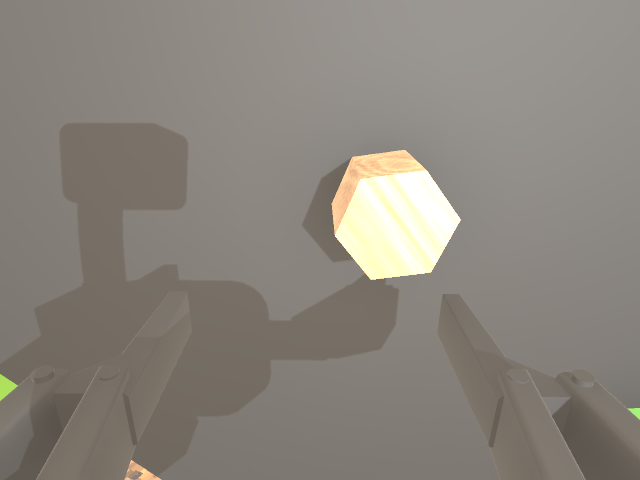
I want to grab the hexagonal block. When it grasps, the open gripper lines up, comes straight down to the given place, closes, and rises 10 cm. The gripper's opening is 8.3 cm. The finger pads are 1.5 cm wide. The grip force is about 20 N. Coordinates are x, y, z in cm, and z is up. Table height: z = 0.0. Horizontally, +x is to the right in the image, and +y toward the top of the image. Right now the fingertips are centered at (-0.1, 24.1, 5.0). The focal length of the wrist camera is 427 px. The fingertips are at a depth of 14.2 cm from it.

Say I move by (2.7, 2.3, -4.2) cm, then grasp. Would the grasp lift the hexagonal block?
Yes

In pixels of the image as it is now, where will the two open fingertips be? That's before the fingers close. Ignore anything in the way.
(279, 207) and (484, 209)
